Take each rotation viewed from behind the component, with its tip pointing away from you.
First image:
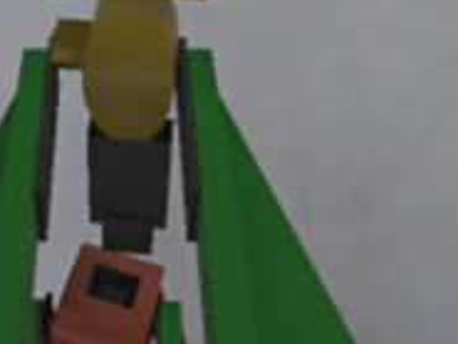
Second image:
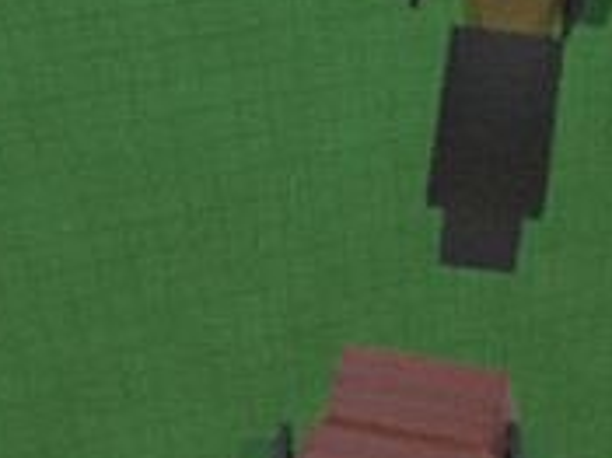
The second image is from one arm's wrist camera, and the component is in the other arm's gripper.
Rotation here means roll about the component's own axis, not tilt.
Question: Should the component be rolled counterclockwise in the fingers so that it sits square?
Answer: yes

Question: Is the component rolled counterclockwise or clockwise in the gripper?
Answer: clockwise
